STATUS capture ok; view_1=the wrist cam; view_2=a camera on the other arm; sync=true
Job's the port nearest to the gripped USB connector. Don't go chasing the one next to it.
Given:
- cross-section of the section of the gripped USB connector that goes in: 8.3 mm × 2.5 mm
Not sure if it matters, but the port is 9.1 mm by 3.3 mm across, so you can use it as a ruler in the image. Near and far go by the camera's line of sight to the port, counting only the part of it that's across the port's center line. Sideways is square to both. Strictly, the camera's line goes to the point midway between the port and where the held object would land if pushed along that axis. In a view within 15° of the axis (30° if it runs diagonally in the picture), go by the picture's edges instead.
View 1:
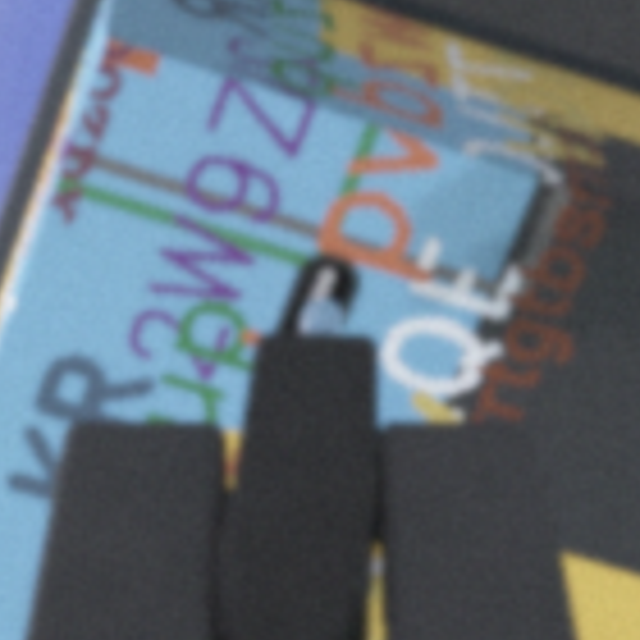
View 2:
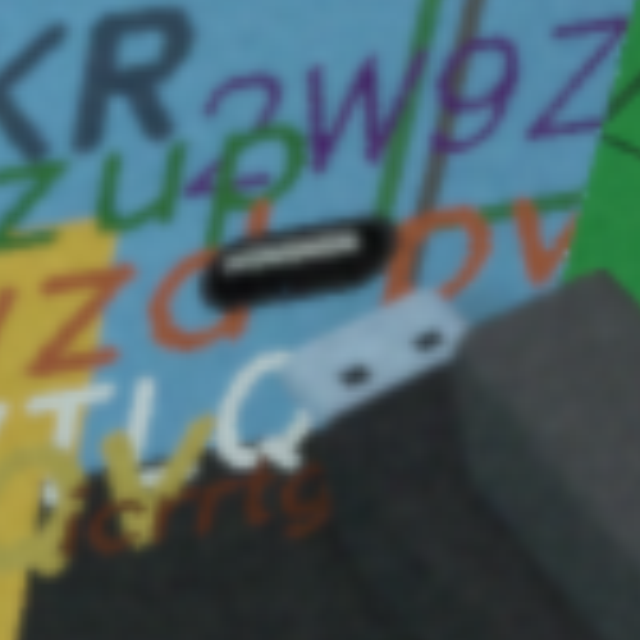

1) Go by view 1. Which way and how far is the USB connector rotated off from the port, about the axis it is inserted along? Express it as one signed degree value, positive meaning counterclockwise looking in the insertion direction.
+19°
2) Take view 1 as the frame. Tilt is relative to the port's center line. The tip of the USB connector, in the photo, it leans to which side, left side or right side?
right
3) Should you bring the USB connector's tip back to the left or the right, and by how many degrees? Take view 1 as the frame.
The left, 4°
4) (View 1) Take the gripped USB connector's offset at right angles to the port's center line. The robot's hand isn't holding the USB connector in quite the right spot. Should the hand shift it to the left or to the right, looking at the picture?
It should shift it to the left.
